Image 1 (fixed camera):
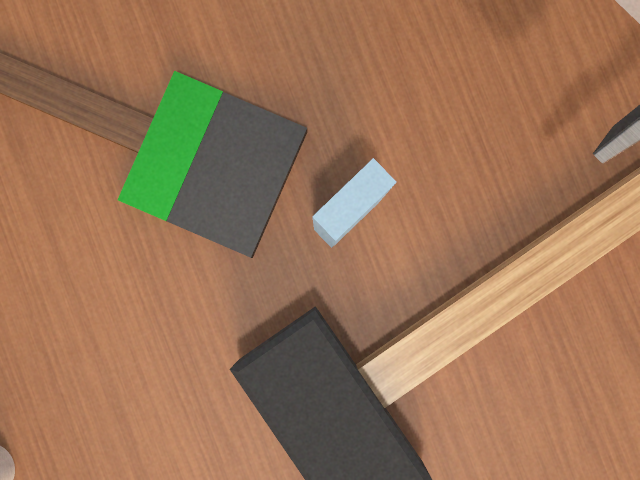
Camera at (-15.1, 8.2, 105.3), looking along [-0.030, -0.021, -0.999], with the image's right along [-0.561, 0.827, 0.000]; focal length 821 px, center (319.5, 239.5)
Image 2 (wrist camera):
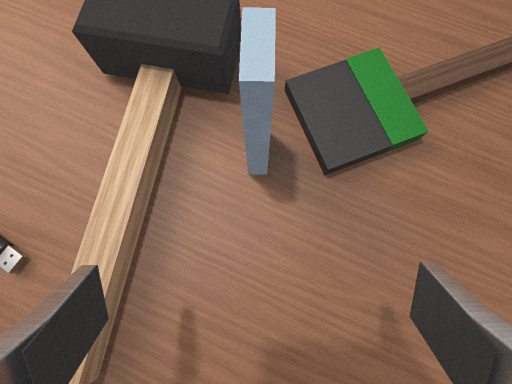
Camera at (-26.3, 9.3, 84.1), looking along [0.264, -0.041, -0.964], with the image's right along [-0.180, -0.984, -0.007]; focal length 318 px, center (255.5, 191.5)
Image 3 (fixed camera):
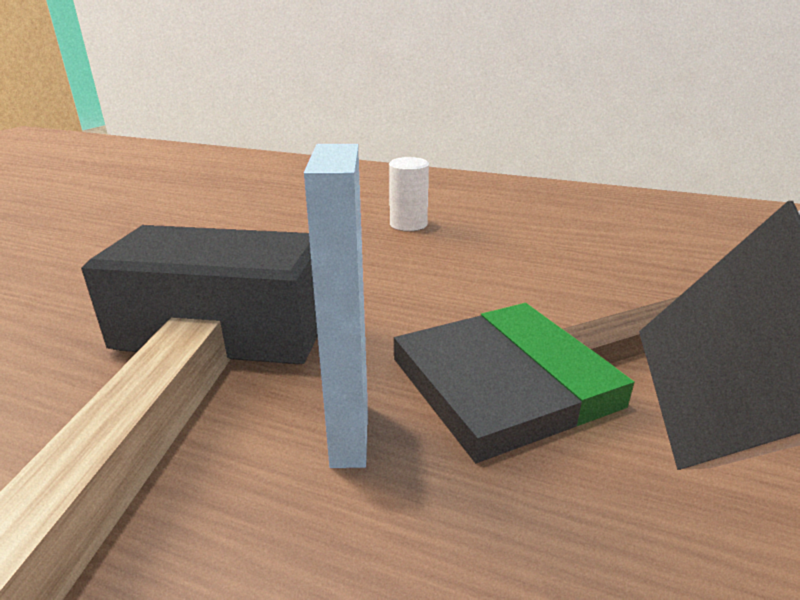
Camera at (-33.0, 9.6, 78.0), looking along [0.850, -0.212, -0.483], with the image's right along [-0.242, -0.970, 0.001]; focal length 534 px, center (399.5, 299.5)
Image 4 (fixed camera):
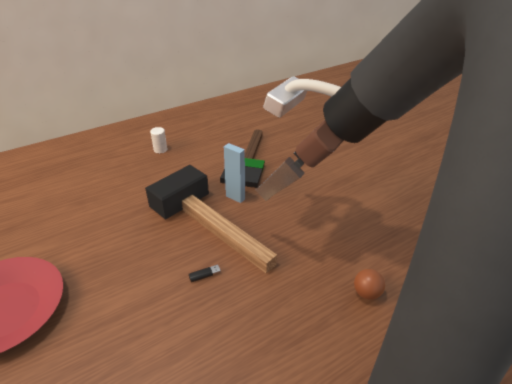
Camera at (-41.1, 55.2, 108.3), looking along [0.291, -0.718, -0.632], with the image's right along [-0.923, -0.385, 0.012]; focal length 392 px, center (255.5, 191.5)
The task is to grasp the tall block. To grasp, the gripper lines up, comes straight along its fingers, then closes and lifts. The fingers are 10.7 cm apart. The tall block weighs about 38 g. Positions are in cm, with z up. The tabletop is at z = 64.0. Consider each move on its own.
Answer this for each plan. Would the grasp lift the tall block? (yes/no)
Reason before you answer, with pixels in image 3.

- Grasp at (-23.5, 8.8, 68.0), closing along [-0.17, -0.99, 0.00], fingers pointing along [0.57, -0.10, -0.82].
Open fingertips: (112, 482) and (551, 458)
Their height above the table: 4.0 cm
Way in: clear.
Between the pads: nothing. They close 3.7 cm to the side of it.
Answer: no

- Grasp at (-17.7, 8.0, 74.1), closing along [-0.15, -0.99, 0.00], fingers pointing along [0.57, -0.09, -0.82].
Open fingertips: (130, 166) and (507, 157)
Their height above the table: 10.1 cm
Way in: clear.
The fingers overlap it by 1.0 cm from their tips.
Width at the pads: 1.3 cm
Once gripped, the pads press on it head-on.
Weight: about 38 g
Center of mass: (342, 315)
The pads can hold that.
Answer: yes

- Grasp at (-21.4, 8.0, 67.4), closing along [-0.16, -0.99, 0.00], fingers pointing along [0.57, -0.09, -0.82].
Open fingertips: (166, 438) and (539, 416)
Their height above the table: 3.4 cm
Way in: clear.
Between the pads: nothing. They close 1.0 cm to the side of it.
Answer: no
